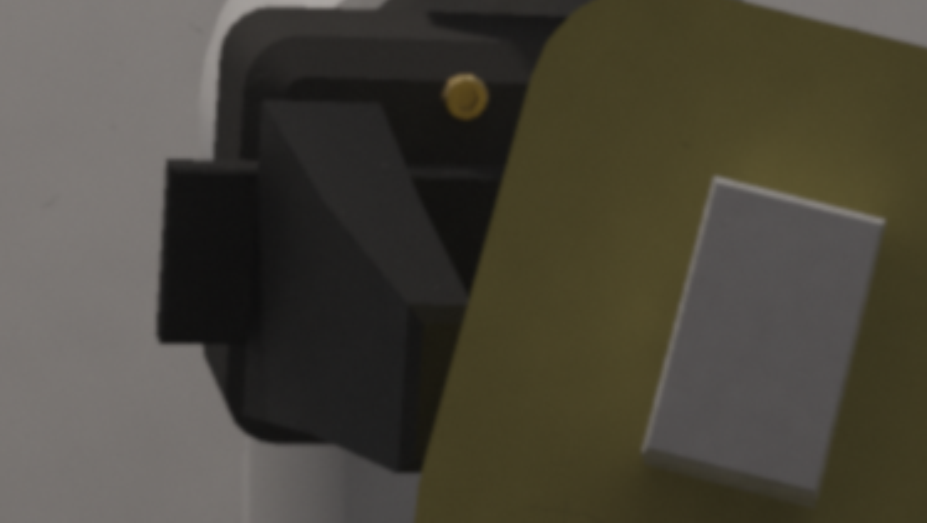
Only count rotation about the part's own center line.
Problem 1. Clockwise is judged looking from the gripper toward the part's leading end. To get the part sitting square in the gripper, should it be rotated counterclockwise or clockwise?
clockwise
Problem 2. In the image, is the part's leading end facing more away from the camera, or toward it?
toward
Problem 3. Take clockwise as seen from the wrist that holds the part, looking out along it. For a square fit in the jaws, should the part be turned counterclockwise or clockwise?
clockwise
